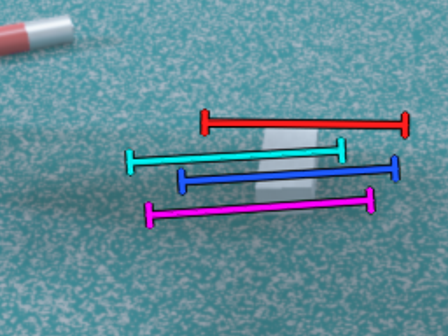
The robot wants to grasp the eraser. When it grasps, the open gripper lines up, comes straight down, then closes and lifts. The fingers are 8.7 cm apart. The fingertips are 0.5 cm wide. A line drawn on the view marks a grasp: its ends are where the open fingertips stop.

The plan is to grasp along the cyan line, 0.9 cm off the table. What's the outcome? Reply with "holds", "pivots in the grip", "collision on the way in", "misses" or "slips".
holds
